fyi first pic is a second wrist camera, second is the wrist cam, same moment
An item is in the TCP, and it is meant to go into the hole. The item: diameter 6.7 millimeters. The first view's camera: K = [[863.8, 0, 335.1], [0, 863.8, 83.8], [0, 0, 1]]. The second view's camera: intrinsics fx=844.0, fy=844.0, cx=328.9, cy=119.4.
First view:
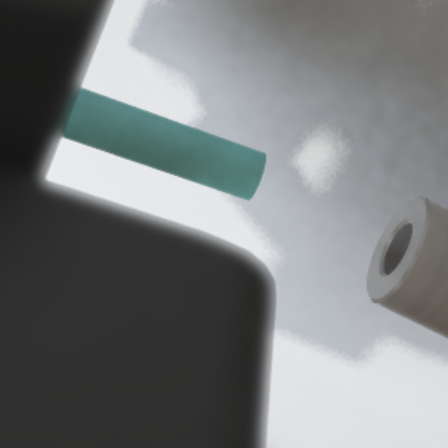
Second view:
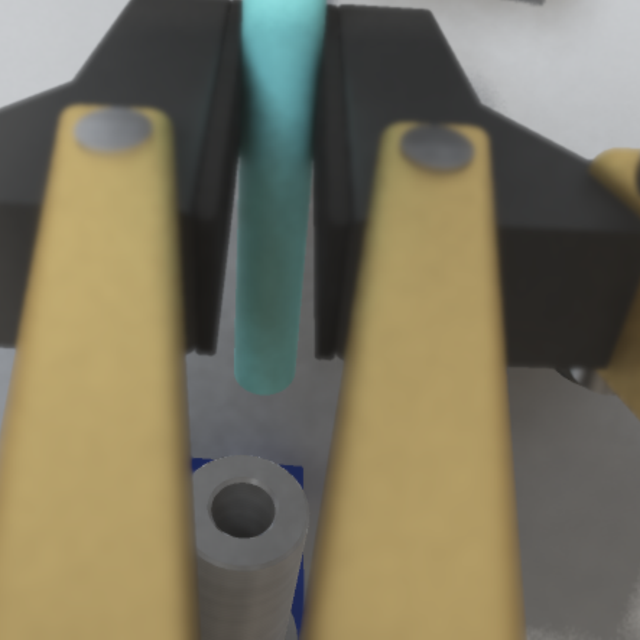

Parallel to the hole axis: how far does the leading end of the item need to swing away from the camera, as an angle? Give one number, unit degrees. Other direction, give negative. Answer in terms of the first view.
-2

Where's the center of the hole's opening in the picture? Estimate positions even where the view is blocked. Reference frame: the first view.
(395, 247)

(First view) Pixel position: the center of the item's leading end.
(256, 176)

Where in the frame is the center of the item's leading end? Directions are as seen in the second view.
(264, 369)

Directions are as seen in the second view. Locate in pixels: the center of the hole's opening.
(243, 506)

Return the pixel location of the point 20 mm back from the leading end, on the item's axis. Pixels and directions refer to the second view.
(272, 229)

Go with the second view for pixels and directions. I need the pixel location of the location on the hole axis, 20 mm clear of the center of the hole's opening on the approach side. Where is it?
(263, 382)

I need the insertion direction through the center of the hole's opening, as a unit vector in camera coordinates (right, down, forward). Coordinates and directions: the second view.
[-0.15, 0.88, 0.44]

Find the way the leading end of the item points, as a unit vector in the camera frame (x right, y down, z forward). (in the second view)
[-0.08, 0.83, 0.55]

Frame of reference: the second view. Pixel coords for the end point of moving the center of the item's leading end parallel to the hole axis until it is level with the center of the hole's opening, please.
(243, 507)

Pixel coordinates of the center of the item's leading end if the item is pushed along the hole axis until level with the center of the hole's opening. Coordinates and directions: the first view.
(395, 247)
